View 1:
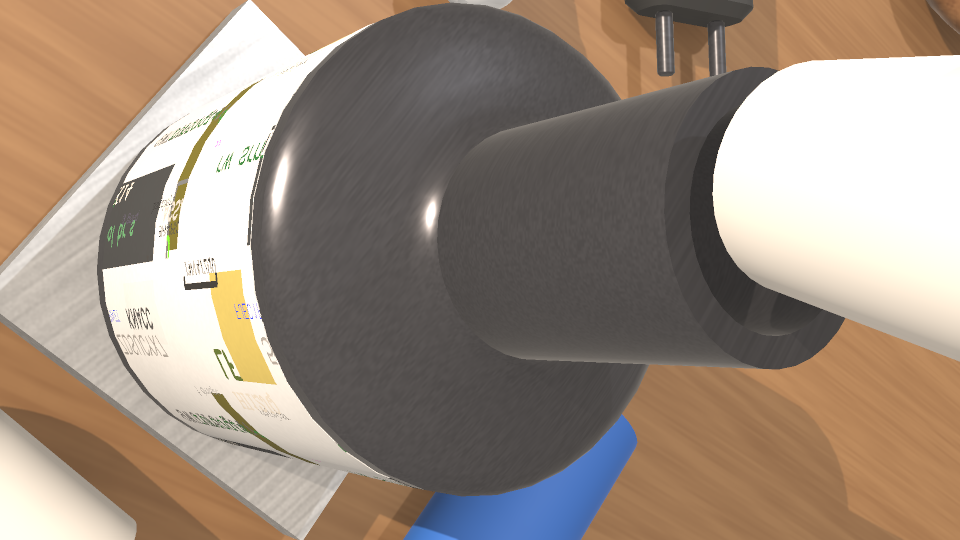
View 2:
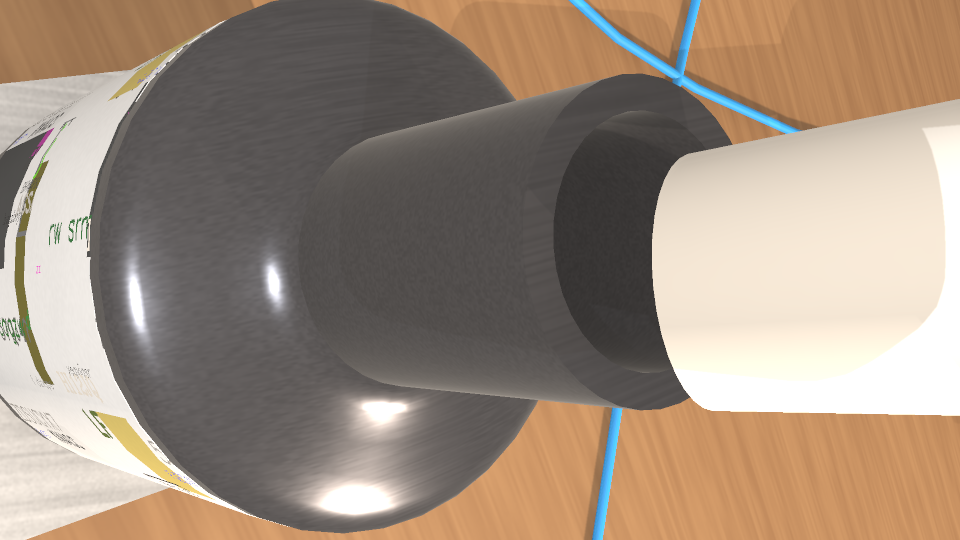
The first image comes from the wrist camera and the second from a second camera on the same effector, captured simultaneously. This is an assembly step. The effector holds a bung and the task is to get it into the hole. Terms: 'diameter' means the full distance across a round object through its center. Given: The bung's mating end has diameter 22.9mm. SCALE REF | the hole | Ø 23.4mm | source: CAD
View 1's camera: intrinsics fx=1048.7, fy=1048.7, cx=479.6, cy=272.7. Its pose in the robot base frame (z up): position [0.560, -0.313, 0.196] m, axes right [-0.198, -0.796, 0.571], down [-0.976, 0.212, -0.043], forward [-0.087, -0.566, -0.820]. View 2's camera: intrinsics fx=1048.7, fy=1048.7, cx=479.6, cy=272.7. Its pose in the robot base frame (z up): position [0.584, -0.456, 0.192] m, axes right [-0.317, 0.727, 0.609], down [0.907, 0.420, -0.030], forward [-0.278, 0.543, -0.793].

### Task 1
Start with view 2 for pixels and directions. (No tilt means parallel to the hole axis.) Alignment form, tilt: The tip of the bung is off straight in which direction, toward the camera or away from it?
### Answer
The tip is off straight by 18° toward the camera.
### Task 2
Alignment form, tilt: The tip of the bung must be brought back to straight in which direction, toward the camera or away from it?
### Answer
The tip must be brought back 18° away from the camera.
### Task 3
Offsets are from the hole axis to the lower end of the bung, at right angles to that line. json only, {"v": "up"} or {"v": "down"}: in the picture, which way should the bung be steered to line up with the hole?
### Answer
{"v": "up"}
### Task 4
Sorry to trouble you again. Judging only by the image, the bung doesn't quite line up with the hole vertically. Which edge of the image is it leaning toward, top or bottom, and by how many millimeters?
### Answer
Bottom, 3.7 mm
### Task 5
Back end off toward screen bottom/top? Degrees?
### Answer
Toward screen top, 3°
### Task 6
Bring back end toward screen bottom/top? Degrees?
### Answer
Toward screen bottom, 3°
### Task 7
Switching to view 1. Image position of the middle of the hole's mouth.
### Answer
(773, 217)
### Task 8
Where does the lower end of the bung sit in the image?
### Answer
(811, 179)
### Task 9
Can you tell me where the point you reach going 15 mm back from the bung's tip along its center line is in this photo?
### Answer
(936, 200)
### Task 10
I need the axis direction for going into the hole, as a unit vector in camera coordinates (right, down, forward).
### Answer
[-0.57, 0.04, 0.82]
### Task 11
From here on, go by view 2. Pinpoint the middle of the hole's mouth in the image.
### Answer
(651, 241)
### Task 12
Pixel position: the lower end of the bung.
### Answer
(708, 281)
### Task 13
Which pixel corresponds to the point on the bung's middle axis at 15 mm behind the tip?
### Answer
(894, 264)
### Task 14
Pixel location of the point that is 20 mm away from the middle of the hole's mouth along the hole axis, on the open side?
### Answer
(851, 226)
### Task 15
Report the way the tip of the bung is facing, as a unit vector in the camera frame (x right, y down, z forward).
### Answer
[-0.82, 0.09, 0.57]
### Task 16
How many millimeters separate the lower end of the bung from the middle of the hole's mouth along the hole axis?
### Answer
6.4 mm
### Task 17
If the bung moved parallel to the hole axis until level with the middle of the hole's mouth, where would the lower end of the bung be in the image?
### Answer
(652, 282)
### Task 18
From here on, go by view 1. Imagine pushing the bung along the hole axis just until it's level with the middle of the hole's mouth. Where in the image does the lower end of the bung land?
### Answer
(756, 187)
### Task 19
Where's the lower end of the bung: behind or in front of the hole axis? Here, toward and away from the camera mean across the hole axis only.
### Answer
in front
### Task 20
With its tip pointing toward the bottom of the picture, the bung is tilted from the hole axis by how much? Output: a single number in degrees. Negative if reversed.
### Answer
-12
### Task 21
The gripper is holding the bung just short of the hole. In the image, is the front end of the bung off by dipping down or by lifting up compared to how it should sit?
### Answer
up
